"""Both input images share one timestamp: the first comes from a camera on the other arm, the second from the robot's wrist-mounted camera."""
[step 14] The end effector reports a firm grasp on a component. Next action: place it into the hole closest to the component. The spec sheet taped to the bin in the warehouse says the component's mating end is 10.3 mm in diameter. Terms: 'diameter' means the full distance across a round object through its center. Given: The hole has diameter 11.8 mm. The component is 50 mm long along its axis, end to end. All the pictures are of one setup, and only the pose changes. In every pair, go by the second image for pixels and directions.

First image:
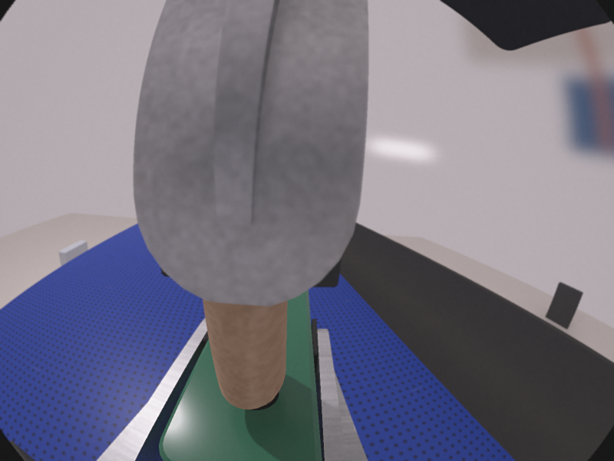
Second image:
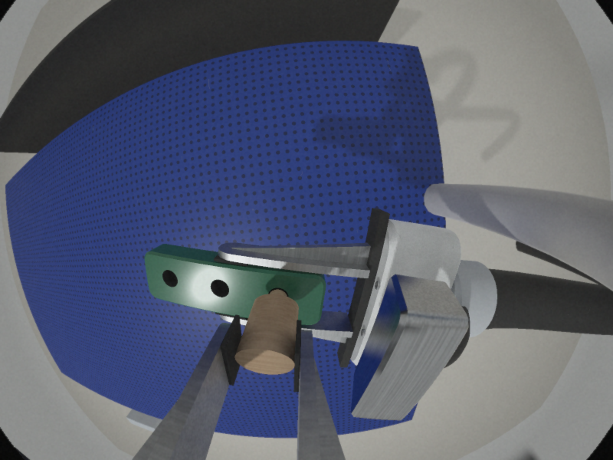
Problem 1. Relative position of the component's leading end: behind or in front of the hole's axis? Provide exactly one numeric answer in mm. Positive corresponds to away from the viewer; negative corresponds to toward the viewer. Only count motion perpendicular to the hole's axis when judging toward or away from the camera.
0
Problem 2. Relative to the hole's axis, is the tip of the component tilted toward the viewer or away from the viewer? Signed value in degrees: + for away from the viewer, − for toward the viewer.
0
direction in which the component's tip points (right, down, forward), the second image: [0.00, -0.21, 0.98]
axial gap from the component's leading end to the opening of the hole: 0 mm

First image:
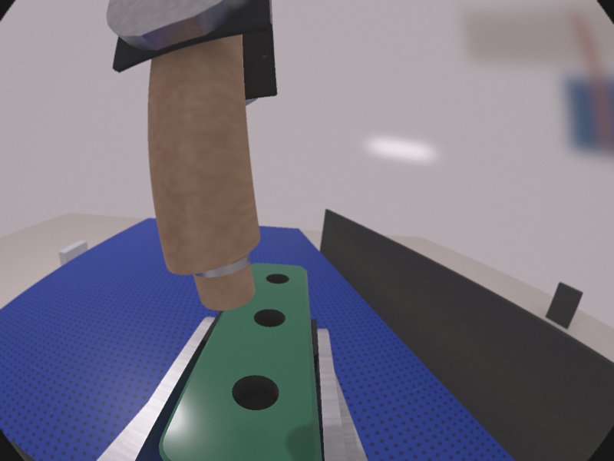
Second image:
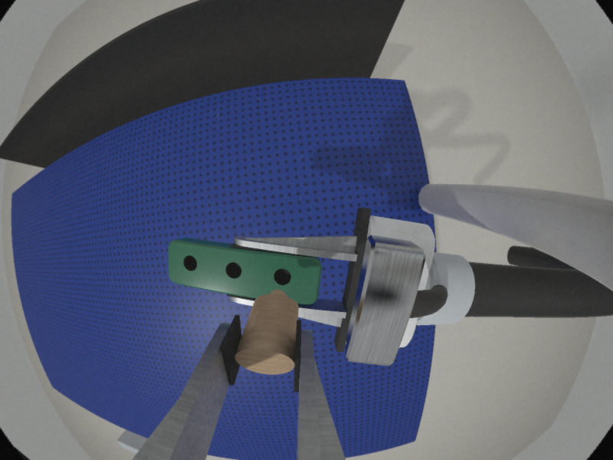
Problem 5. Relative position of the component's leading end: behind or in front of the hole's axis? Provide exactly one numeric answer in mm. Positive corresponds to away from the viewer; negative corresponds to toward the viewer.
3
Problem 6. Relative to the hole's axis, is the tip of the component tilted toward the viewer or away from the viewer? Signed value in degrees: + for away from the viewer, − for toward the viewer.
-9
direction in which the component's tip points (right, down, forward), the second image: [0.00, -0.21, 0.98]
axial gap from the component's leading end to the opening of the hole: 29 mm

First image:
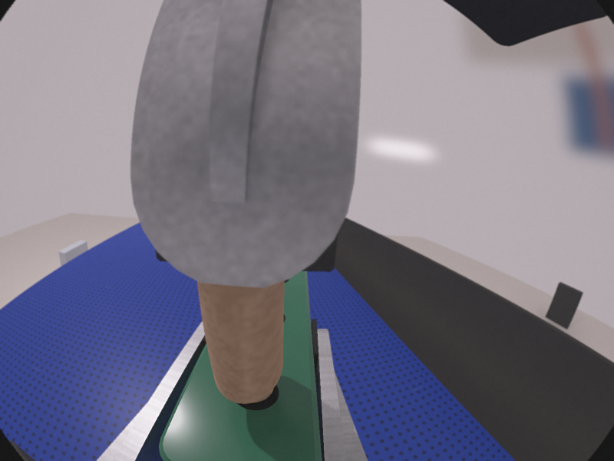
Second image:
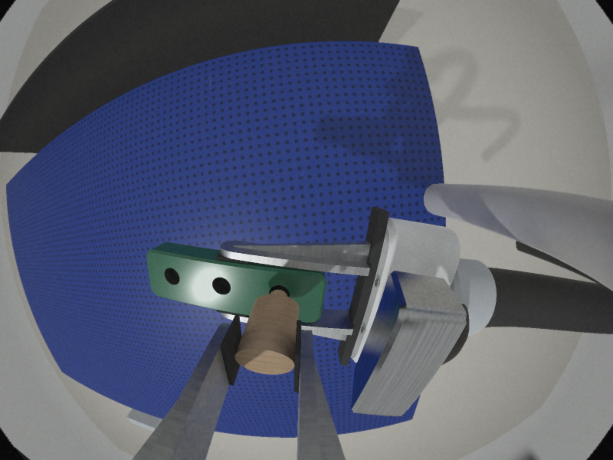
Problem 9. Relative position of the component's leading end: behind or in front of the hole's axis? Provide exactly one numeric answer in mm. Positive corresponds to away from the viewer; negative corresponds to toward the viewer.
1
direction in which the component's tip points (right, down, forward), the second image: [0.01, -0.21, 0.98]
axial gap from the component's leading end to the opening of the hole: 2 mm

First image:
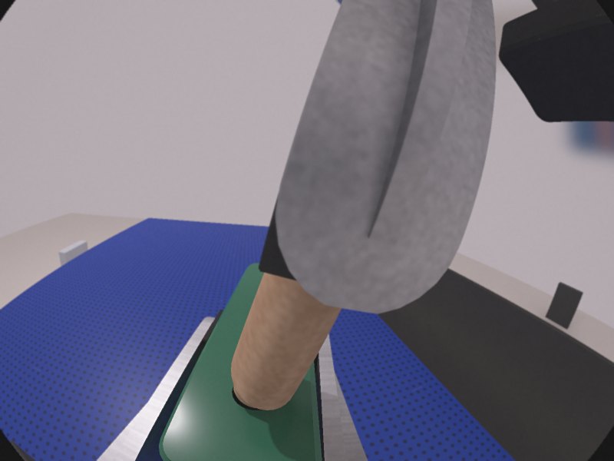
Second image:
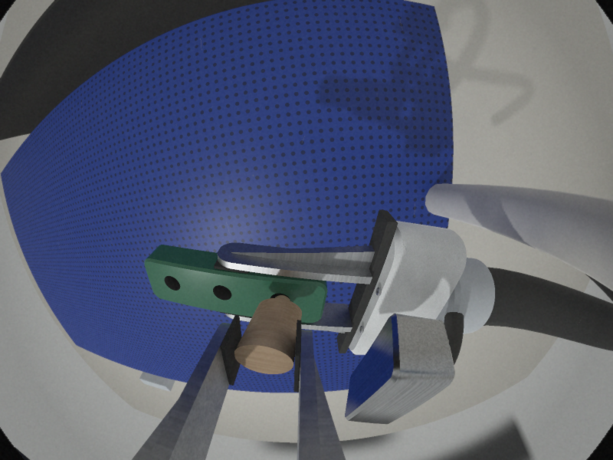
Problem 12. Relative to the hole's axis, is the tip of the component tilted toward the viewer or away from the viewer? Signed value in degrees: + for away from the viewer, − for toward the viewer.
18
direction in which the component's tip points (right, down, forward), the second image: [0.05, -0.11, 0.99]
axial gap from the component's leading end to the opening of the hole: 2 mm

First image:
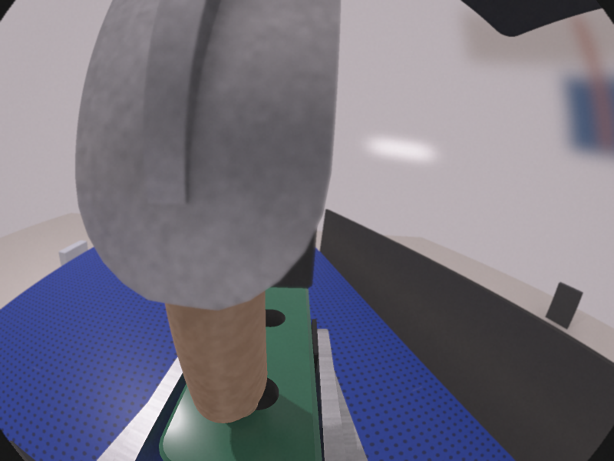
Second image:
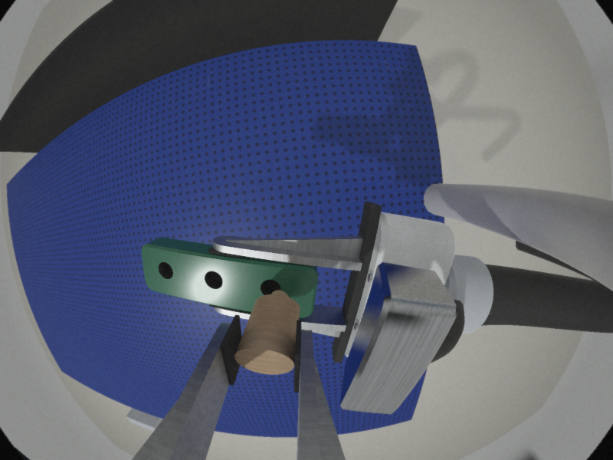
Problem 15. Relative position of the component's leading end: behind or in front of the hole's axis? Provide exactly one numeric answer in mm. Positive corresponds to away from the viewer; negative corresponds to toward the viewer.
3
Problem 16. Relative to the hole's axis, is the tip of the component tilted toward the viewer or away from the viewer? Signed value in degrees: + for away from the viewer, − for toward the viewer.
0
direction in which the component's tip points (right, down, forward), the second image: [0.02, -0.20, 0.98]
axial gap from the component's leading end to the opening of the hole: 3 mm
